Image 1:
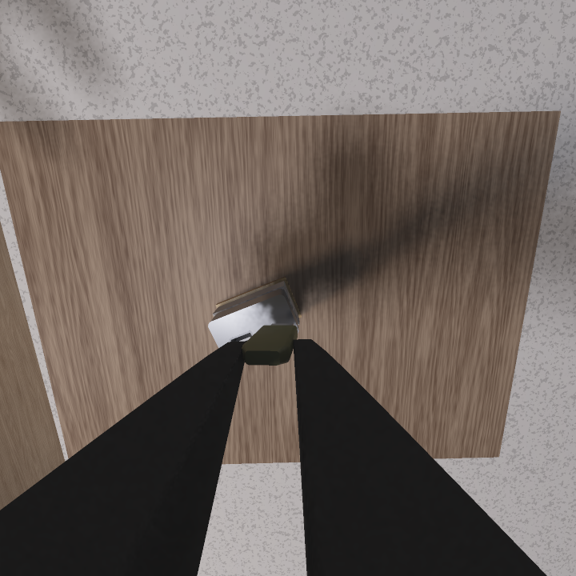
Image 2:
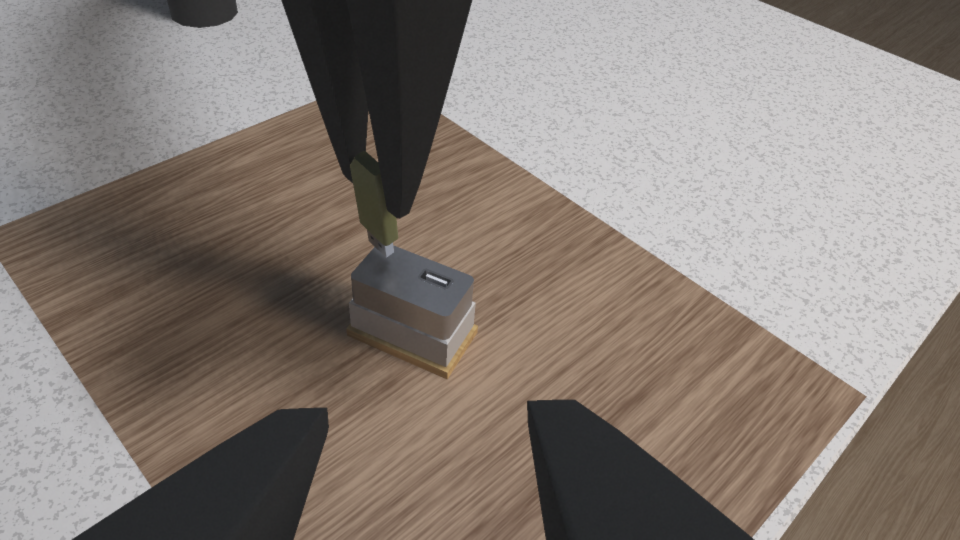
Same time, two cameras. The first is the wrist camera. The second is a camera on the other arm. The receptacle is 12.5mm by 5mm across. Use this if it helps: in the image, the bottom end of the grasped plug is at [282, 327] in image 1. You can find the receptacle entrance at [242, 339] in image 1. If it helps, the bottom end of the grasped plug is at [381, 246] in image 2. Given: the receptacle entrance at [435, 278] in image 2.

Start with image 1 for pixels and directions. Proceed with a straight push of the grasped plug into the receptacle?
No. Tilt the grasped plug's tail end 9° to the right and 7° further from the camera, pivoting on its tip. Twist it 20° anticlockwise, as seen from its tail end. Shift the grasped plug 21 mm to the left and 15 mm further from the camera. Then slide it straight in.
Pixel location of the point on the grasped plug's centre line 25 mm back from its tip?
[275, 338]
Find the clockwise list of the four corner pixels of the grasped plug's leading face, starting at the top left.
[271, 323], [293, 323], [293, 331], [272, 331]
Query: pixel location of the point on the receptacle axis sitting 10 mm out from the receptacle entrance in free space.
[239, 347]
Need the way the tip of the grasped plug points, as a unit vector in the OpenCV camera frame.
[0.12, -0.06, 0.99]
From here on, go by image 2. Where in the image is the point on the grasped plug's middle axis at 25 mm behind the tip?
[376, 210]
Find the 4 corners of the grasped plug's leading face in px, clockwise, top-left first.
[368, 241], [376, 235], [394, 252], [386, 258]
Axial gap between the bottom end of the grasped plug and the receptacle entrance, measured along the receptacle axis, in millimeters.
7 mm
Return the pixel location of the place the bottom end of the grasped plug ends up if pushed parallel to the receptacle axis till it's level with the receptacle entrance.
[381, 259]
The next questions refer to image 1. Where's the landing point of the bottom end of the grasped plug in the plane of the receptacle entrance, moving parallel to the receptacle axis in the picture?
[282, 322]
